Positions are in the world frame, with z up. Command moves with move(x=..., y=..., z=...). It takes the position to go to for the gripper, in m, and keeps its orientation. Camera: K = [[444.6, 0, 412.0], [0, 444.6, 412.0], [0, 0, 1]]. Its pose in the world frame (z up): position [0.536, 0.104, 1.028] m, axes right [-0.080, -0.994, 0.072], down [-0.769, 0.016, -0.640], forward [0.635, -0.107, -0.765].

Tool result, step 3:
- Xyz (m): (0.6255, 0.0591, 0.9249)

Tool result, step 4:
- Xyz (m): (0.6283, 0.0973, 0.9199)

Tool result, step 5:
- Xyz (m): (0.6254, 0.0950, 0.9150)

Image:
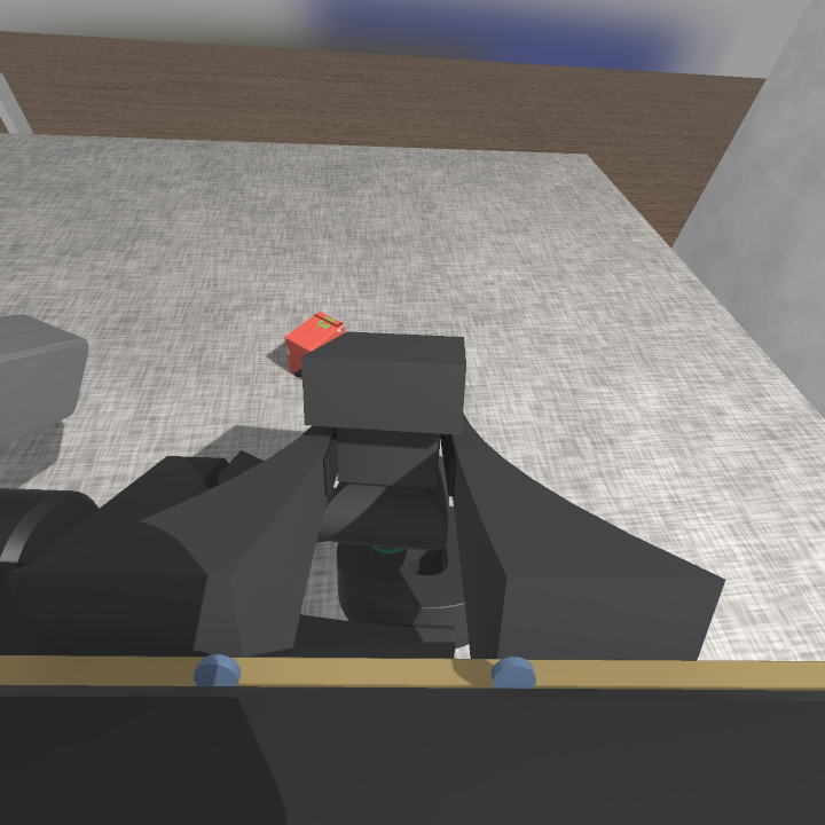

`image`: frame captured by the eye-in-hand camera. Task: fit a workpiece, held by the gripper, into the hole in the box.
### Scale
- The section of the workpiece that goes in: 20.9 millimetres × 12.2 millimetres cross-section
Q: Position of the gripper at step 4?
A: (0.6283, 0.0973, 0.9199)
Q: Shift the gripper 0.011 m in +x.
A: move(x=0.6364, y=0.0950, z=0.9150)
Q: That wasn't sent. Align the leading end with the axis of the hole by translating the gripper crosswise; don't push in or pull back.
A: move(x=0.6246, y=0.0836, z=0.9155)
